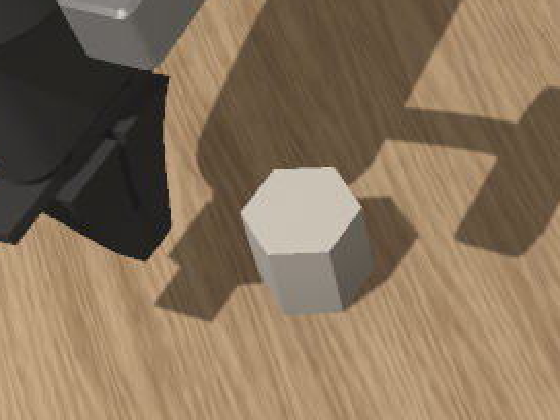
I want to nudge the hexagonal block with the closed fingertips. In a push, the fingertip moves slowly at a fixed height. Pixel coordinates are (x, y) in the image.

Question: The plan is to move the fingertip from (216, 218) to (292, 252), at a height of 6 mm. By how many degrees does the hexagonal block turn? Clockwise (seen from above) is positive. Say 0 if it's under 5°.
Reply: 0
